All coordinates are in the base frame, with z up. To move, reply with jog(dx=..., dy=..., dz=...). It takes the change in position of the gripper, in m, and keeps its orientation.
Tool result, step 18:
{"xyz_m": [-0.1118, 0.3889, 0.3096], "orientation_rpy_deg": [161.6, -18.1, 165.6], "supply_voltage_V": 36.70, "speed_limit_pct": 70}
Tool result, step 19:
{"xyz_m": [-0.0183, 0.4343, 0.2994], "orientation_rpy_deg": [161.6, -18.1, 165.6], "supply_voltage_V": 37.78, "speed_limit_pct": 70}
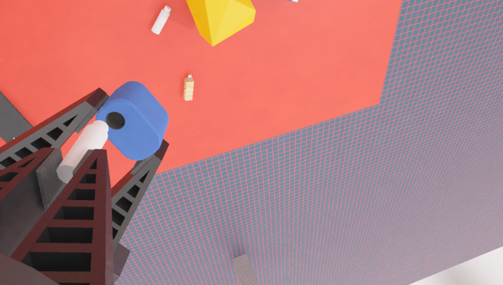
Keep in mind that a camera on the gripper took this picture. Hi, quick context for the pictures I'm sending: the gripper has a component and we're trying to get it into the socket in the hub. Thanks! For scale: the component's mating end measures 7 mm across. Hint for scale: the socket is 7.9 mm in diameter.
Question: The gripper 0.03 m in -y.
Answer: jog(dx=0.0000, dy=-0.0300, dz=0.0000)
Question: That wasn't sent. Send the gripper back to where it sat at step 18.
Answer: jog(dx=-0.0935, dy=-0.0454, dz=0.0102)
